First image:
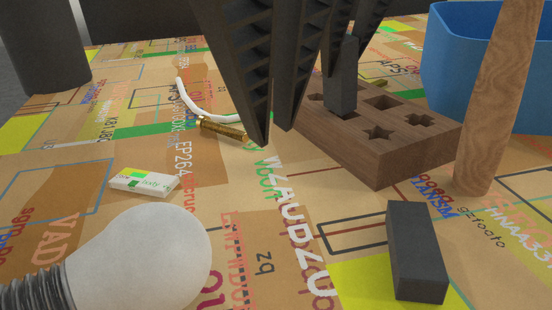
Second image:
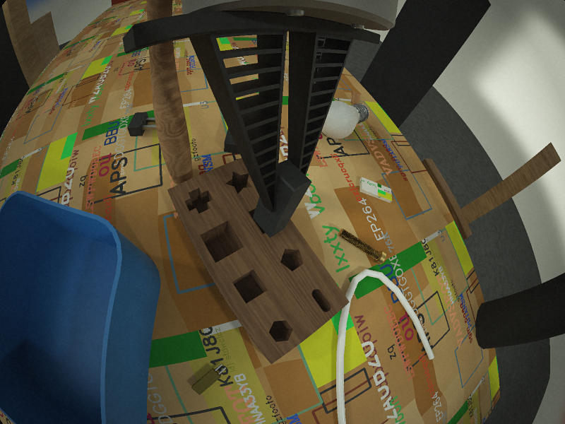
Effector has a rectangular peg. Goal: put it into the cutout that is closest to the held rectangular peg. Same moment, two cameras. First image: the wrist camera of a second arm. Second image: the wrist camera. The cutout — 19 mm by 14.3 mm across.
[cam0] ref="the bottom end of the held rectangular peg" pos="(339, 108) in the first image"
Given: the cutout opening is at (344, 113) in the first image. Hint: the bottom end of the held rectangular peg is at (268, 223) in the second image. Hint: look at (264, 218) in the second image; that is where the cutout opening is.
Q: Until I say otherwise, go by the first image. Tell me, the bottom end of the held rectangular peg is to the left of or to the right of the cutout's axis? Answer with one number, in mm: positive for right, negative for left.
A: -3

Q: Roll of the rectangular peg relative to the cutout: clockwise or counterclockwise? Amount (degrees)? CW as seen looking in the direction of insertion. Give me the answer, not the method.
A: counterclockwise, 5.5°

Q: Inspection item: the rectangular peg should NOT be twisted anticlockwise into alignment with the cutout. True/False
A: True

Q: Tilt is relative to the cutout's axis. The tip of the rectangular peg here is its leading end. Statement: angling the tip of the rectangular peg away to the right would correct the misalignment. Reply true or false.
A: false

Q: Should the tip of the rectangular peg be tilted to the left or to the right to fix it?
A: The tip should be tilted to the left.

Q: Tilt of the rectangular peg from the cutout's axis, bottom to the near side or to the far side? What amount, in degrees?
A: far side, 7.4°

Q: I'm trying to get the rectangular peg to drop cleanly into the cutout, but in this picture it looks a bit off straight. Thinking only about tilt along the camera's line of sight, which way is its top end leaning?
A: Toward the camera

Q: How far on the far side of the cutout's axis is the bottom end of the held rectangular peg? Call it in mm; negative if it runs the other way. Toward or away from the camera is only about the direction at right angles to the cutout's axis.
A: 4

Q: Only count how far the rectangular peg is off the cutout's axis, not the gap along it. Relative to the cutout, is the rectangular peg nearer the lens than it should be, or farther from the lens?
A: Farther
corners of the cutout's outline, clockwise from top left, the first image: (327, 110), (344, 106), (361, 115), (344, 120)
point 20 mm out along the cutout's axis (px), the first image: (346, 85)
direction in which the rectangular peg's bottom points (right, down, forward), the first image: [0.11, 0.78, 0.62]
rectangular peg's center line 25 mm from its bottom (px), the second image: (278, 202)
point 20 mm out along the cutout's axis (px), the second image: (269, 204)
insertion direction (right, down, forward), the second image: [-0.24, 0.43, 0.87]
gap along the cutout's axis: 1 mm
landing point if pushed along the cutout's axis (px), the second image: (268, 224)
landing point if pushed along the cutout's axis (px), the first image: (339, 110)
